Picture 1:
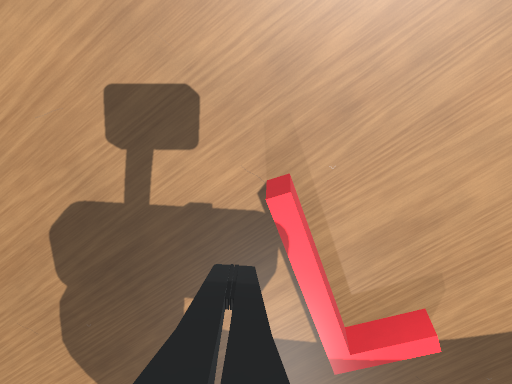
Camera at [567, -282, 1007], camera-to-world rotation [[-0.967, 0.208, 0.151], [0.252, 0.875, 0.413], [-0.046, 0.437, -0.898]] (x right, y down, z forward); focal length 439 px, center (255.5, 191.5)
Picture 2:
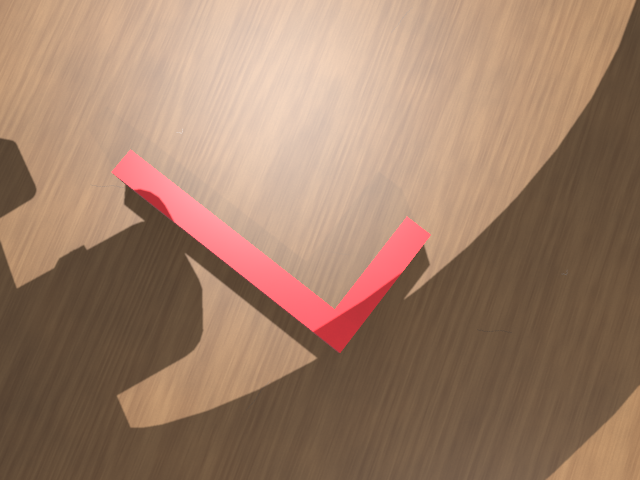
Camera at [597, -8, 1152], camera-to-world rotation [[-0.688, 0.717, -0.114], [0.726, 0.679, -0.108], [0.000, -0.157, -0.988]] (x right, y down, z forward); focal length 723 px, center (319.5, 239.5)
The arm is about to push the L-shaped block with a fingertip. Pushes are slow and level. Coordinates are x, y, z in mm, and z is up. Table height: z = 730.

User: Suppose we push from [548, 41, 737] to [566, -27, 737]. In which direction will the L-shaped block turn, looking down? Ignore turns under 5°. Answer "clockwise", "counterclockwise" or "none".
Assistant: none
